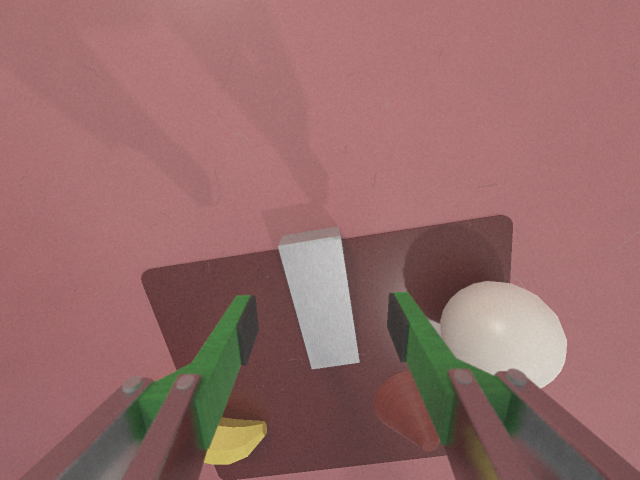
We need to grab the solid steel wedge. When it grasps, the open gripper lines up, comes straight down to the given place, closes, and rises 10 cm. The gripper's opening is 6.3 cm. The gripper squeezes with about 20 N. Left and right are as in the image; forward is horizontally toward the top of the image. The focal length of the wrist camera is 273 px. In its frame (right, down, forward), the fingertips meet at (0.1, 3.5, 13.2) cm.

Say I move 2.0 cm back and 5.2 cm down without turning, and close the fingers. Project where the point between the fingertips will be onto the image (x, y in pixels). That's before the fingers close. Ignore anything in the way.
(321, 295)

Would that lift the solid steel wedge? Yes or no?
No

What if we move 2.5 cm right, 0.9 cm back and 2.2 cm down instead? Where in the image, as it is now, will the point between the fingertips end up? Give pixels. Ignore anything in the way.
(366, 304)

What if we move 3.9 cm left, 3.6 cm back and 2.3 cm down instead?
(257, 342)

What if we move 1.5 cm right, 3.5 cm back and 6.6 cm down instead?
(341, 304)

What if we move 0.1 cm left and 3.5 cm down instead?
(320, 279)
